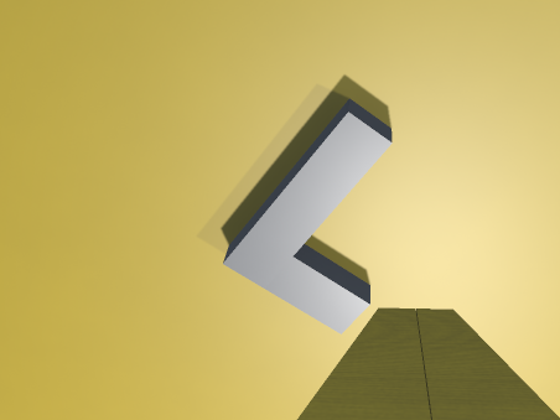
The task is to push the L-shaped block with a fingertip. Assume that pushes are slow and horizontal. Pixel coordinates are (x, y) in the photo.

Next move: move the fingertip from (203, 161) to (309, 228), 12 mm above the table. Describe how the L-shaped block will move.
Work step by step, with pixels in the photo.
In the photo, it goes mostly right.
The center of mass is at (309, 227).
The push's line passes through the center of mass.
Pushing right, through the center of mass, slides it with almost no turn.
Answer: It slides along with almost no turn.
